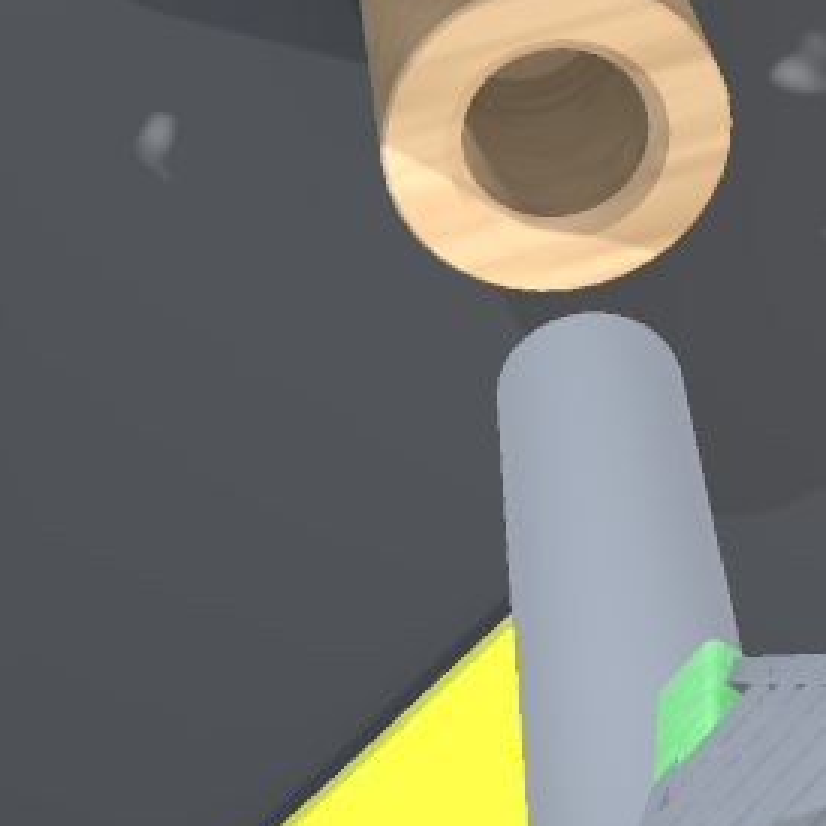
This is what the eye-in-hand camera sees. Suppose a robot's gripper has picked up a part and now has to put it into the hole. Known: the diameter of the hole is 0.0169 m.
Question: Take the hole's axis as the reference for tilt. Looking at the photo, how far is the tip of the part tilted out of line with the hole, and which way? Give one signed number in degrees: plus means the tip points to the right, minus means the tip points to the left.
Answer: 3°
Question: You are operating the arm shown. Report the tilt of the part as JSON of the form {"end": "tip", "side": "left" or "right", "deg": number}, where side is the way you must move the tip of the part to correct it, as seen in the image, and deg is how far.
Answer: {"end": "tip", "side": "left", "deg": 3}
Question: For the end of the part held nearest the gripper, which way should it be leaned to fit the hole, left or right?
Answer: right
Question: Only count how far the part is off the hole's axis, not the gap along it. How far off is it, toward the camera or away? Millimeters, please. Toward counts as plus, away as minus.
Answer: -1.9 mm
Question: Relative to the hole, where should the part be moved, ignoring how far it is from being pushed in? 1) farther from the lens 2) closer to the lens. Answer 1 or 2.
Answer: 2
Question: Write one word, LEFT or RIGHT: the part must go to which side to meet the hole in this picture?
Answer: RIGHT
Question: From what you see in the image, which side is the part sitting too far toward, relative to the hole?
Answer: The left
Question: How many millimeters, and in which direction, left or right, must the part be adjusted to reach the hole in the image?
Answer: 2.8 mm, right
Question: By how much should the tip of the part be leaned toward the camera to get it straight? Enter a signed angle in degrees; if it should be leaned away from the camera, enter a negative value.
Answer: 4°
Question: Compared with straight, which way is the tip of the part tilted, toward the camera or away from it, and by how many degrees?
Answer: Away from the camera, 4°
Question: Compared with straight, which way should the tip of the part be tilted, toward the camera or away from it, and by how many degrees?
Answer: Toward the camera, 4°
